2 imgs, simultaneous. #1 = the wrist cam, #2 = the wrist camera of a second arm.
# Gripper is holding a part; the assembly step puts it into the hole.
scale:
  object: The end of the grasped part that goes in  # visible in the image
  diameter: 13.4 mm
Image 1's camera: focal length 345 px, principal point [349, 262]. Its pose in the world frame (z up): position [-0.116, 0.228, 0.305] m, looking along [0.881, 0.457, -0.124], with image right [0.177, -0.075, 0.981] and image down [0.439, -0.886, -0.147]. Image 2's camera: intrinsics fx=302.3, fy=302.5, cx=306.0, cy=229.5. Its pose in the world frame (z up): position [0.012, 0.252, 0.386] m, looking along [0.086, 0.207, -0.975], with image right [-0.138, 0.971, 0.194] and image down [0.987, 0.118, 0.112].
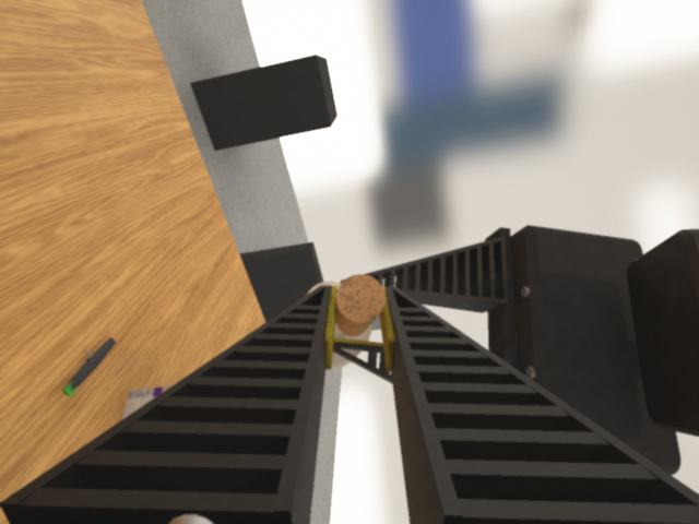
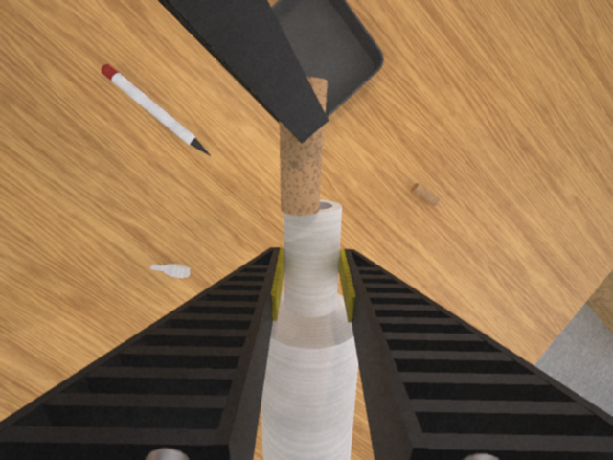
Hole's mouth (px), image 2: [313, 205]
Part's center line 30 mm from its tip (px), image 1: [358, 304]
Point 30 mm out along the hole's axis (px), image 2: [315, 117]
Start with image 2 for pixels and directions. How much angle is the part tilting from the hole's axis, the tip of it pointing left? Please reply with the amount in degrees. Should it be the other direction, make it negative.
1
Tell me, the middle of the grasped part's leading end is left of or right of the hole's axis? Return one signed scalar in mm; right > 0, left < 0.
-5
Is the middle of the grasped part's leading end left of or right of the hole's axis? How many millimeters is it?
Left, 5 mm
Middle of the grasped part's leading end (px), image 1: [352, 320]
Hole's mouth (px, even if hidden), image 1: [329, 306]
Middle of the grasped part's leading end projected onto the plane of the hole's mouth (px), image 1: [352, 320]
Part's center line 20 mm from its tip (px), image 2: [301, 148]
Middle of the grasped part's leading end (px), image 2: [299, 210]
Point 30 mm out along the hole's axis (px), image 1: [327, 288]
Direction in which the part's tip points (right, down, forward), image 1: [-0.05, 0.32, 0.94]
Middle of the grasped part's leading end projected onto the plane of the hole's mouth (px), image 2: [299, 211]
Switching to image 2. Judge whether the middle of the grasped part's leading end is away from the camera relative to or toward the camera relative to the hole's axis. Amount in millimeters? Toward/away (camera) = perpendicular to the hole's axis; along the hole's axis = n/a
Toward, 10 mm
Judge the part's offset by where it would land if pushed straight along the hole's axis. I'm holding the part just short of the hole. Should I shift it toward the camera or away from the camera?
I should shift it away from the camera.
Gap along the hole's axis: 0 mm
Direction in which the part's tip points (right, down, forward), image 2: [-0.03, 0.95, 0.32]
